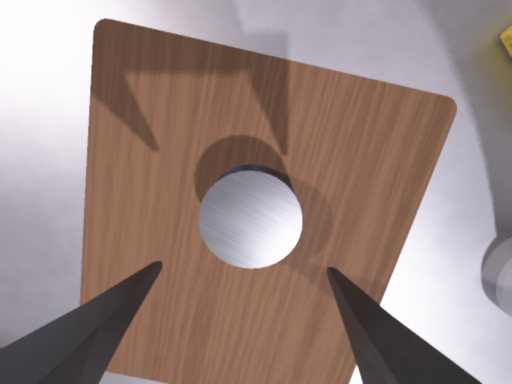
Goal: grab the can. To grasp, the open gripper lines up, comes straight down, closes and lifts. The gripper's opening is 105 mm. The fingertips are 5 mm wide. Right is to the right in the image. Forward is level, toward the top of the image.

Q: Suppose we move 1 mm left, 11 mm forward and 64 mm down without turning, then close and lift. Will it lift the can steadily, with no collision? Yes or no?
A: Yes
